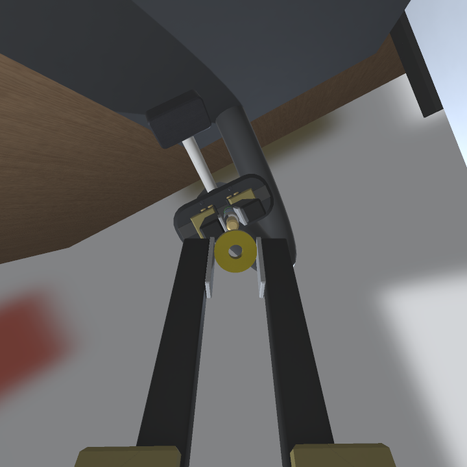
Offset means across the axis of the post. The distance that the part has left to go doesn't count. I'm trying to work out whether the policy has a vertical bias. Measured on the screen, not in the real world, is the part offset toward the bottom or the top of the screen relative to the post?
Bottom
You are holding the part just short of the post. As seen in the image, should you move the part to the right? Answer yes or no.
No
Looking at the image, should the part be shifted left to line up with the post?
Yes
